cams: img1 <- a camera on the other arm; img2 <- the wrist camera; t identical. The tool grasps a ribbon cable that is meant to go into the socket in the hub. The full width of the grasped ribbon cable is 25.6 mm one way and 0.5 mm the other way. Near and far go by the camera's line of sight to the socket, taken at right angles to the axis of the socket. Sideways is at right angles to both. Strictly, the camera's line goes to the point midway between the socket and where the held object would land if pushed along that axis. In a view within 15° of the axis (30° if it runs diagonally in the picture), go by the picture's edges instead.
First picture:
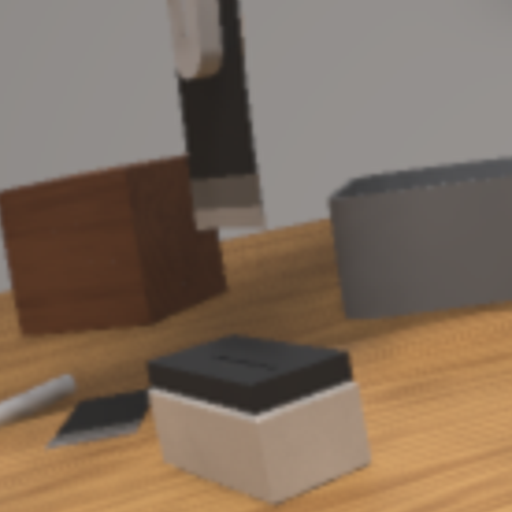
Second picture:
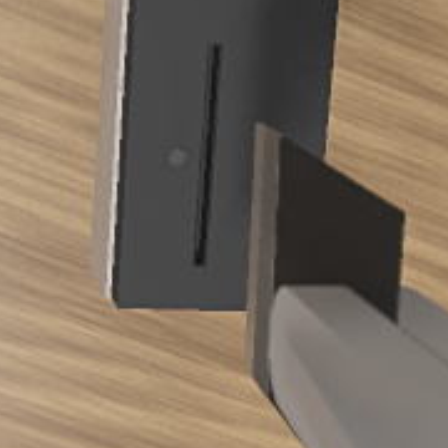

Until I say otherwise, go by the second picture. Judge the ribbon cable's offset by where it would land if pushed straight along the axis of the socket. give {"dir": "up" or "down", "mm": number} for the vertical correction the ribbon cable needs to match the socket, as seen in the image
{"dir": "up", "mm": 5}
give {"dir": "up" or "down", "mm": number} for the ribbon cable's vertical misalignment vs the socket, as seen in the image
{"dir": "down", "mm": 5}
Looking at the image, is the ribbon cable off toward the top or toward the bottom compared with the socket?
It's off toward the bottom of the image.
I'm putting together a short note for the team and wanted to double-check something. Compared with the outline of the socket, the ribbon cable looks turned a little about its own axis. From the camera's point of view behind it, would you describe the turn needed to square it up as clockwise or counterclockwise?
Clockwise
